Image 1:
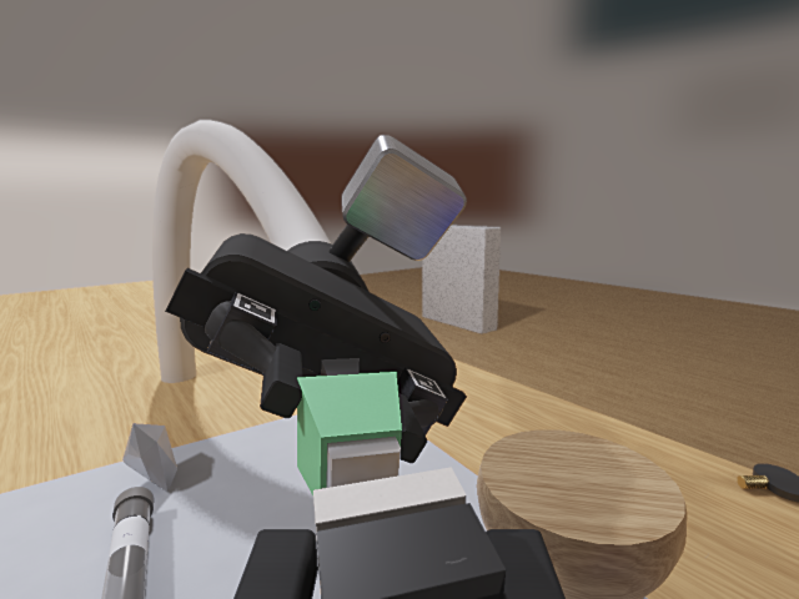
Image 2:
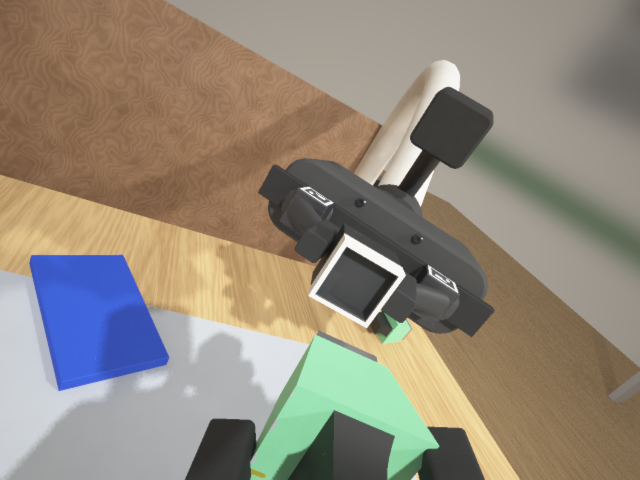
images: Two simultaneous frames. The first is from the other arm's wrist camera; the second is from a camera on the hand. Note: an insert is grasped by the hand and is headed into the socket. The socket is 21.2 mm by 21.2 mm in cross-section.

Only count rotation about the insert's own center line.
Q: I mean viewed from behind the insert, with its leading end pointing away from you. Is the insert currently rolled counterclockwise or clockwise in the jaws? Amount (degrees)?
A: 27° clockwise
